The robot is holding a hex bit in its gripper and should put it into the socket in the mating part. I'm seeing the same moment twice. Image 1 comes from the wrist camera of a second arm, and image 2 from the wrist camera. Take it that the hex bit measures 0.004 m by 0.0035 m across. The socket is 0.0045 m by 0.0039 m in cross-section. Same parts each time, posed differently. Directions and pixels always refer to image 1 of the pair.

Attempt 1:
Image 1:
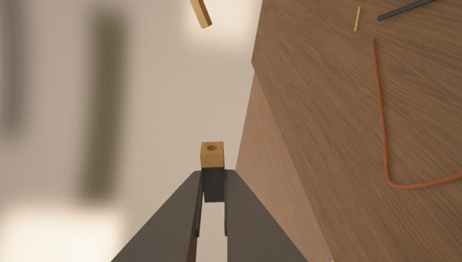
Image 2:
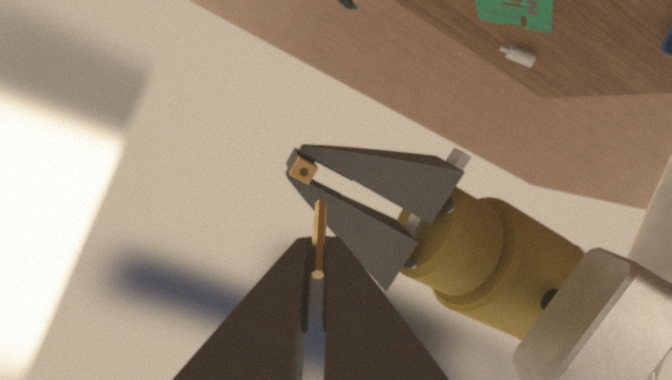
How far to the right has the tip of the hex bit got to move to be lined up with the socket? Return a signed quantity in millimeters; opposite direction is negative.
-1.2
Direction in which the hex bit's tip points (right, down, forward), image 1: [0.36, 0.82, 0.44]
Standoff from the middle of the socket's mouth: 44.9 mm

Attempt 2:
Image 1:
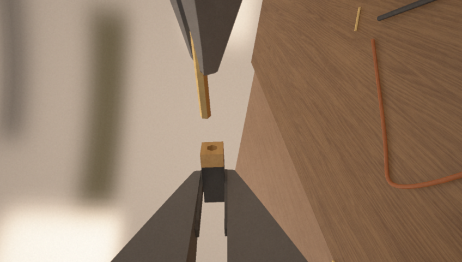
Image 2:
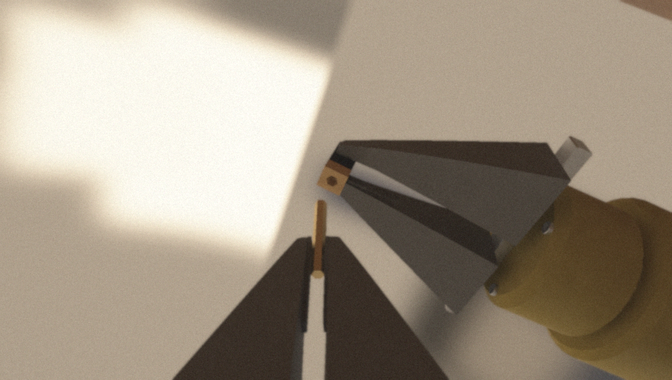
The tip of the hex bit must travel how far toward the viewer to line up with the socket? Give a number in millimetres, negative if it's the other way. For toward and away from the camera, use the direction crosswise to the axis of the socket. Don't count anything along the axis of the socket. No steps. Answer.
-0.2
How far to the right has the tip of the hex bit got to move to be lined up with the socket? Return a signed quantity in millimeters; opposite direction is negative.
1.5
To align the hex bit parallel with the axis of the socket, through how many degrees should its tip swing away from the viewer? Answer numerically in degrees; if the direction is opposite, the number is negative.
-15
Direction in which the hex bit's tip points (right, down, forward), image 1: [0.02, 0.73, 0.68]
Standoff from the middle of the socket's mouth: 13.8 mm
